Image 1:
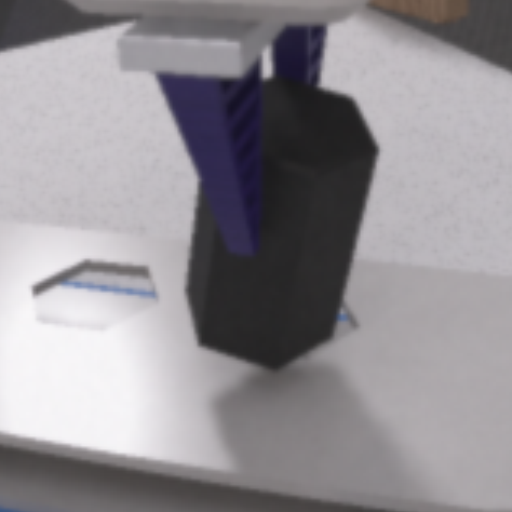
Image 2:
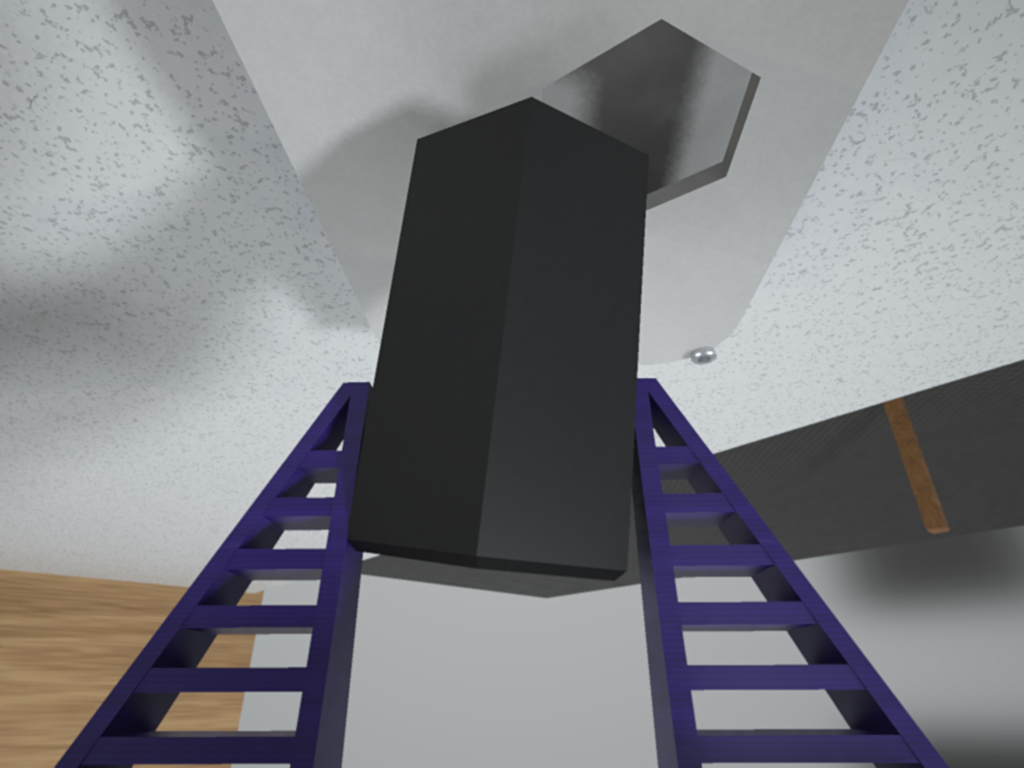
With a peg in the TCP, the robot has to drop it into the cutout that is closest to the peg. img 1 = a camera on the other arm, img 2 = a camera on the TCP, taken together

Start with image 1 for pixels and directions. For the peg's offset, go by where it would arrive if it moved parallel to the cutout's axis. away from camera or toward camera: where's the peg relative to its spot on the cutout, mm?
toward camera, 16.3 mm

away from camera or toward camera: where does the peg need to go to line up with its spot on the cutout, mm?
away from camera, 16.3 mm

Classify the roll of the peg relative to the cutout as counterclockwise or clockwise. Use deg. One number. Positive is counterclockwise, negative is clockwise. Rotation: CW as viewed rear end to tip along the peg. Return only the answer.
-2

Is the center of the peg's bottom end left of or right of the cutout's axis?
left

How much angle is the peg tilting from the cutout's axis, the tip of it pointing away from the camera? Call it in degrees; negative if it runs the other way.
10

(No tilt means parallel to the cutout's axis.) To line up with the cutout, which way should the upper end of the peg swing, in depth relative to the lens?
Away from the lens

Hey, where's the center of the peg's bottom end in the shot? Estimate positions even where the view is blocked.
(257, 317)

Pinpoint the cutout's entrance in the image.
(287, 317)

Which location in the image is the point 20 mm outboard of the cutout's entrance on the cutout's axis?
(285, 247)

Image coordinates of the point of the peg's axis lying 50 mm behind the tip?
(290, 138)

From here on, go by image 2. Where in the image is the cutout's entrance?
(641, 136)

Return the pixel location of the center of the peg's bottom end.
(532, 180)

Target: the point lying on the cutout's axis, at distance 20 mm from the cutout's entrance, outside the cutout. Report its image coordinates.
(656, 231)

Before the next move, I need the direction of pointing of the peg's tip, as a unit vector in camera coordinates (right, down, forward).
[0.11, -0.96, 0.27]

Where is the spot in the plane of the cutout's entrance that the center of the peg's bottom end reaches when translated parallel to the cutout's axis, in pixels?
(531, 129)

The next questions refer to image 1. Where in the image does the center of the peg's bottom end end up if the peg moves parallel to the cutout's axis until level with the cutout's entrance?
(259, 357)
